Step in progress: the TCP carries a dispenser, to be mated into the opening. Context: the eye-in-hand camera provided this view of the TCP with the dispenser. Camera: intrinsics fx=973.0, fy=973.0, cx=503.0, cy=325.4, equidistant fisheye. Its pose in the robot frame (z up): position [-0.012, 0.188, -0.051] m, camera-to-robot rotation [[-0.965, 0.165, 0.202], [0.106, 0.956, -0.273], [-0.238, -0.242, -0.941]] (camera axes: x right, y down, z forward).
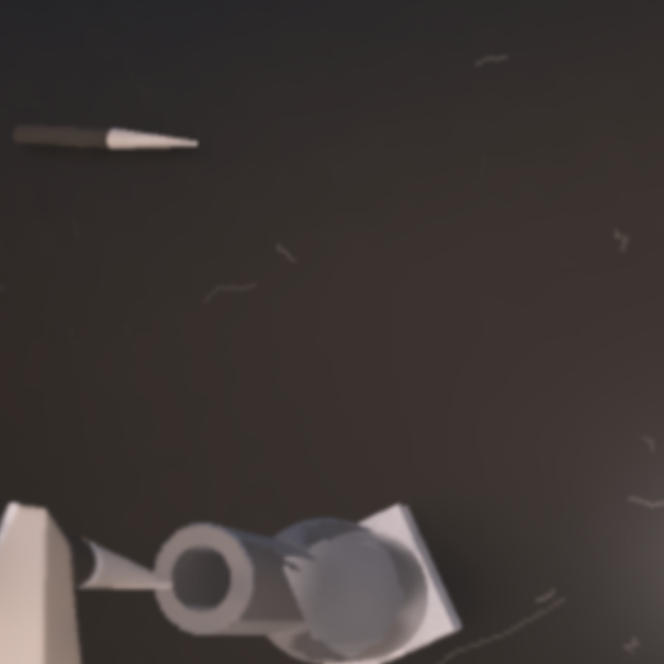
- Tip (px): (168, 584)
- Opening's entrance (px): (200, 578)
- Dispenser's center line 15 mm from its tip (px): (126, 574)
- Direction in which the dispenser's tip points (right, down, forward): [0.02, 0.33, 0.94]
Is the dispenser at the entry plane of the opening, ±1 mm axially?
Yes
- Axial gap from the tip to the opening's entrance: 0.2 mm
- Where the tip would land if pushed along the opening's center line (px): (169, 584)
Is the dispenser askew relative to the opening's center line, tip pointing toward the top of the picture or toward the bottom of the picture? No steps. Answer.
Down
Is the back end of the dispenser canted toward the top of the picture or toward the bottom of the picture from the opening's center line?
Up
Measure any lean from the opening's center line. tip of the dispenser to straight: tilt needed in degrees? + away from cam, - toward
-7°
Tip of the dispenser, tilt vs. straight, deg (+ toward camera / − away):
-7°
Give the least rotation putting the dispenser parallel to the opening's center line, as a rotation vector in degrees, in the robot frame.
[-1, 8, 0]
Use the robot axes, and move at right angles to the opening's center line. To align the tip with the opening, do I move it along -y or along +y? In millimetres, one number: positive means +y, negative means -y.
-0.5
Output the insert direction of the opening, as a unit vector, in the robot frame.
[0.09, 0.03, -1.00]
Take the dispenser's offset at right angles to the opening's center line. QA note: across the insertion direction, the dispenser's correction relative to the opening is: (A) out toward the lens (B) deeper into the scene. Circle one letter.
A
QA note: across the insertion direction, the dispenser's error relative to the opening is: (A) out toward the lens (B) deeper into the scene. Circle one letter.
B
